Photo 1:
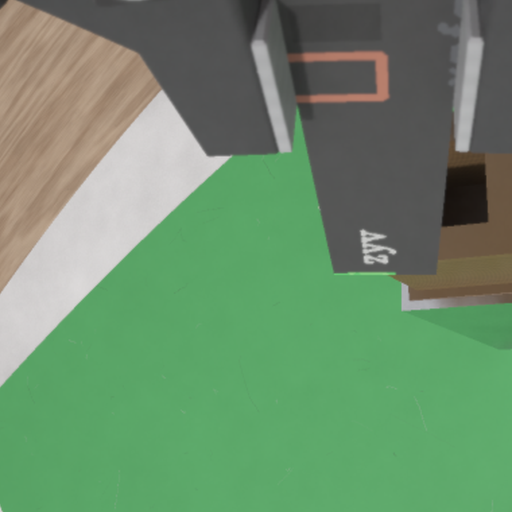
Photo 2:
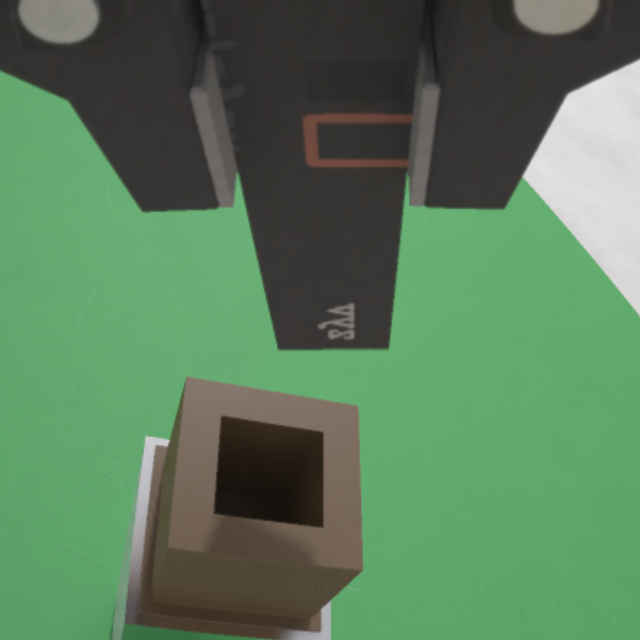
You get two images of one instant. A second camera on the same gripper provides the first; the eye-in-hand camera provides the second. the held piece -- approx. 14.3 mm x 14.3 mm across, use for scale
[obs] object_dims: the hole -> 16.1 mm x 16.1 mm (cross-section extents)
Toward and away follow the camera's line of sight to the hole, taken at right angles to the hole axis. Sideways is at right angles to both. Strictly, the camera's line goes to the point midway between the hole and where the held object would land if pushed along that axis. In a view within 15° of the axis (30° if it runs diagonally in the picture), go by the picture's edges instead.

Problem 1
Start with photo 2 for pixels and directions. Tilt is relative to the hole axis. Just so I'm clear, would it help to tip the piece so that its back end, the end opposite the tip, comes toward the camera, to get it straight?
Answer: No
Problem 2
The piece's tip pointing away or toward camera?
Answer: away
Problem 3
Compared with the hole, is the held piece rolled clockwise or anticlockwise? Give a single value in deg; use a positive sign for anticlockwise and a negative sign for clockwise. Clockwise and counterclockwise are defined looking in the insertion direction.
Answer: 1
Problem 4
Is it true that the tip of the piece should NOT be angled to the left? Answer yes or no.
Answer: no
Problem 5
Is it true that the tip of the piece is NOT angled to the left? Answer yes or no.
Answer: yes
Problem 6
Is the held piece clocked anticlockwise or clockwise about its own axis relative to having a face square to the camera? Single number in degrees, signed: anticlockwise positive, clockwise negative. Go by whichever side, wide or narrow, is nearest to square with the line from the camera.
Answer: -3
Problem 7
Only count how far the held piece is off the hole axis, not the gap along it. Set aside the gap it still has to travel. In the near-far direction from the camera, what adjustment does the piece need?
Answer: Move it nearer the camera.
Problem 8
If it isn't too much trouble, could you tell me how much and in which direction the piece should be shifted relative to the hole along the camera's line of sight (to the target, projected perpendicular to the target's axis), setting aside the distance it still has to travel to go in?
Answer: 14.0 mm toward the camera
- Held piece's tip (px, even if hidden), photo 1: (385, 231)
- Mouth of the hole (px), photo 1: (442, 183)
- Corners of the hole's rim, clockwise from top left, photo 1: (398, 148), (483, 136), (488, 222), (400, 231)
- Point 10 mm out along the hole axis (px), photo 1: (425, 165)
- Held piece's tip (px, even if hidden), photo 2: (334, 302)
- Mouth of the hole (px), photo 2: (271, 470)
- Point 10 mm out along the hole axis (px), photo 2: (288, 438)
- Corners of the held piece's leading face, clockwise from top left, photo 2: (285, 259), (383, 259), (385, 348), (281, 349)
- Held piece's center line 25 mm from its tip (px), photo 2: (328, 193)
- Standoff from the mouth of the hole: 22.8 mm
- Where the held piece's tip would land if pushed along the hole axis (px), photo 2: (288, 392)
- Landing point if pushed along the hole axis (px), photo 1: (432, 262)
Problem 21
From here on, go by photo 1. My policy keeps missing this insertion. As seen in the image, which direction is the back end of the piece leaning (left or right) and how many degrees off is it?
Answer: Right, 19 degrees
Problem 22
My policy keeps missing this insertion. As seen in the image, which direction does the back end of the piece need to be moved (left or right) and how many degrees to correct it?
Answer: Left, 19 degrees
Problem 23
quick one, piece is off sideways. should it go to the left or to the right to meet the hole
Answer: to the right
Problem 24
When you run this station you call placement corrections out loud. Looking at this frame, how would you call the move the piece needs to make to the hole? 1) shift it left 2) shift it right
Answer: 2
